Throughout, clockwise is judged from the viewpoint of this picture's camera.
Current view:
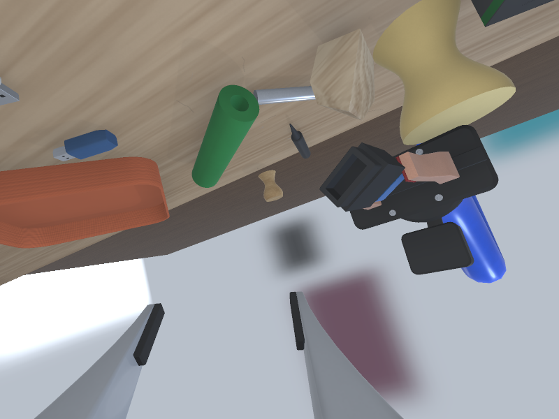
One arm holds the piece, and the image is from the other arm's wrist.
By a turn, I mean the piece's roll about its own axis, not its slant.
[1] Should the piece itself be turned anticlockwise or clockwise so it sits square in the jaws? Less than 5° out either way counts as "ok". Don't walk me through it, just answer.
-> Clockwise
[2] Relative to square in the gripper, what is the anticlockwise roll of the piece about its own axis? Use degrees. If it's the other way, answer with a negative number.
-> 26
